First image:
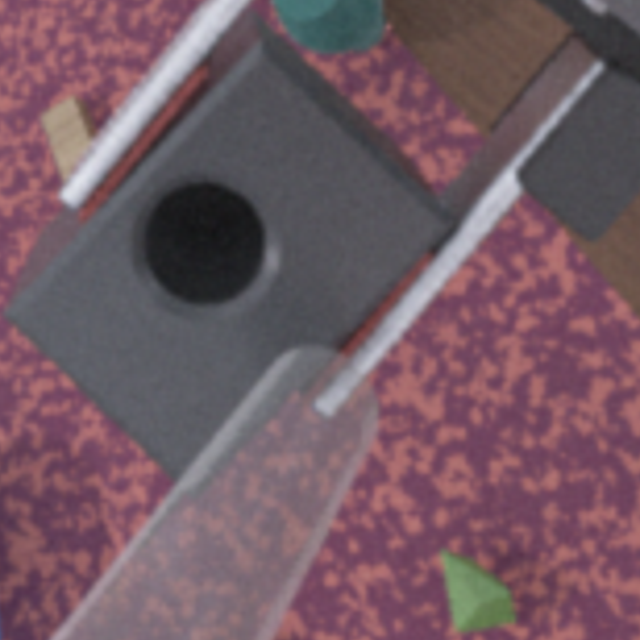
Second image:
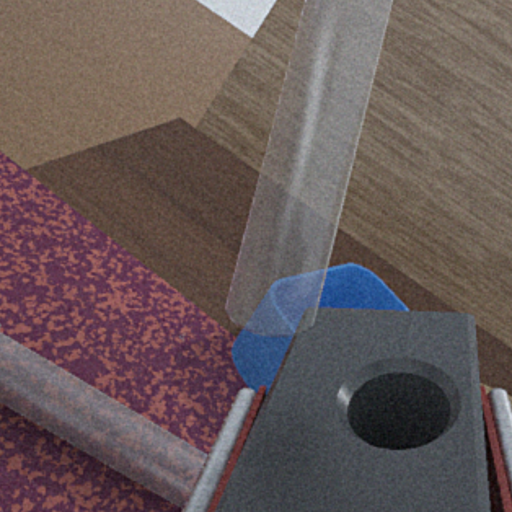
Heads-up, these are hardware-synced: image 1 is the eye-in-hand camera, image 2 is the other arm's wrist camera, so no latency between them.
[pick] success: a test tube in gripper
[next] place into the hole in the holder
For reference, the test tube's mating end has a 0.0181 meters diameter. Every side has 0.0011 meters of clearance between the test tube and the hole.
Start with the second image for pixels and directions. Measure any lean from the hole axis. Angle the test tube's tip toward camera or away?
away
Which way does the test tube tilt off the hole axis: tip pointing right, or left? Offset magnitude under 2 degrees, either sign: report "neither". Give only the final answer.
Left
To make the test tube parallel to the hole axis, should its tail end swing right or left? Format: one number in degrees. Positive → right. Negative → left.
-15.2
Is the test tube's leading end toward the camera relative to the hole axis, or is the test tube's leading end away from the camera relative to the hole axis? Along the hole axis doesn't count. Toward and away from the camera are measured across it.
Away
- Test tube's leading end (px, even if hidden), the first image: (320, 405)
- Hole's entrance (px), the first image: (205, 247)
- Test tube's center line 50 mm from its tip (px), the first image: (227, 548)
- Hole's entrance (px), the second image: (398, 398)
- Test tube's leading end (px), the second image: (269, 317)
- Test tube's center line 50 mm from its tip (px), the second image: (330, 76)
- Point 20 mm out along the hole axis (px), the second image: (398, 301)
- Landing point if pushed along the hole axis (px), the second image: (271, 382)
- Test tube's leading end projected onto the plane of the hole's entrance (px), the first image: (313, 373)
